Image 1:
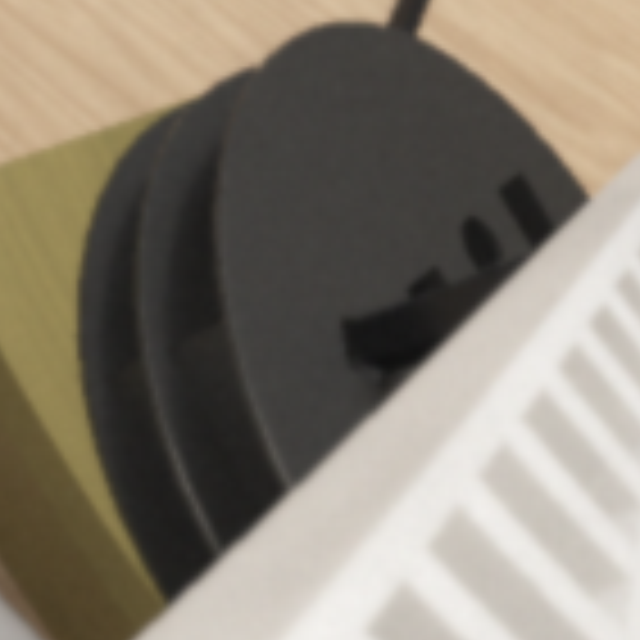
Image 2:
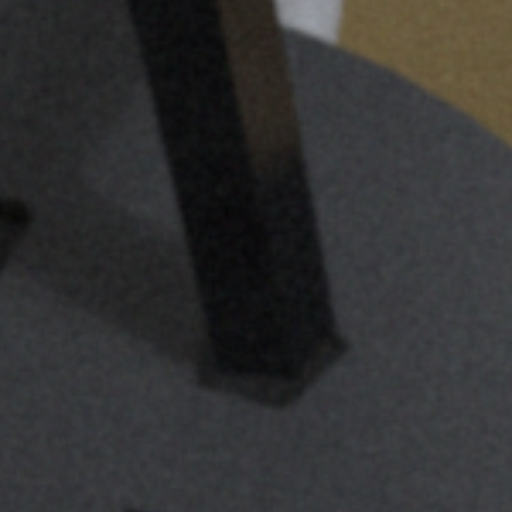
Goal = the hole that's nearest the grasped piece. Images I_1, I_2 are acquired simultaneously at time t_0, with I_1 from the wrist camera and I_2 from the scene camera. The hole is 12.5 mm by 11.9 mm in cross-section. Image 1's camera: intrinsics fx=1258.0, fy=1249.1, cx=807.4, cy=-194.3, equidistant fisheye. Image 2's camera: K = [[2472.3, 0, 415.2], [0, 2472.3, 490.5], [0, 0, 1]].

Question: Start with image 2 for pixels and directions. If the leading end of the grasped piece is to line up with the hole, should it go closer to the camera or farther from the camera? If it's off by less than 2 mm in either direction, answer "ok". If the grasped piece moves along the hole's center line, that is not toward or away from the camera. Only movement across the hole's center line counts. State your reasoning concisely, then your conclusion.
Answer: Image 2: leading end at (269, 335), hole at (264, 345)
Image 1: leading end at (374, 342), hole at (368, 349)
Let g be the gap along the axis, d the offset away from image 2's camera, and s the offset to the right in image 2
s ≈ 0.5 mm
In image 2 it looks 0.7 mm out along the axis: 0.63 g + 0.78 d = 0.7
In image 1 it looks 1.2 mm out along the axis: 0.82 g - 0.43 d - 0.38 s = 1.2
Solving: g = 1.5 mm, d = -0.3 mm
=> ok

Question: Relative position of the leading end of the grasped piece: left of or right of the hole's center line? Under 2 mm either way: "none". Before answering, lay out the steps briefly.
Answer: Leading end at (269, 335), hole at (264, 345)
Gap along the axis ≈ 1.6 mm
Pushed straight in, it lands at (271, 347)
Its miss has a component of 6.1 px right
Scale that way ≈ 12.03 px/mm
Offset = 6.1 / 12.03 = 0.5 mm
=> none

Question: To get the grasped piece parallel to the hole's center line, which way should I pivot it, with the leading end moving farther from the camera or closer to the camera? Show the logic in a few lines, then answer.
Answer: Leading end at (269, 335)
30 mm back along its center line: (208, 58)
If it were straight, that would be at (224, 78)
The difference has a component of 24.4 px farther from the camera
At about 9.8 px/mm, that's 24.4 / 9.8 = 2.5 mm
Its back end leans asin(2.5 / 30) = 5° that way, so its leading end points closer to the camera
=> farther

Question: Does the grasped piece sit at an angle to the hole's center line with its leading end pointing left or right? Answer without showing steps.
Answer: right

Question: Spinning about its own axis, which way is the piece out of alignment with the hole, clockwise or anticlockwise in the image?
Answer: It's out anticlockwise.
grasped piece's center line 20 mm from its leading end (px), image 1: (473, 308)
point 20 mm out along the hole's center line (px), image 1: (466, 305)
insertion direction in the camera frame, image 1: [-0.86, 0.50, 0.10]
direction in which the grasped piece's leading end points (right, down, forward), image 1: [-0.88, 0.44, 0.16]
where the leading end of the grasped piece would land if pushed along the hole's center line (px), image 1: (366, 346)

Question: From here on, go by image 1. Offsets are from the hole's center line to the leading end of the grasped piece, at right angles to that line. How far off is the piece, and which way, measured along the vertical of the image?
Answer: 0.6 mm toward the top

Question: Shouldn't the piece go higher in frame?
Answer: No
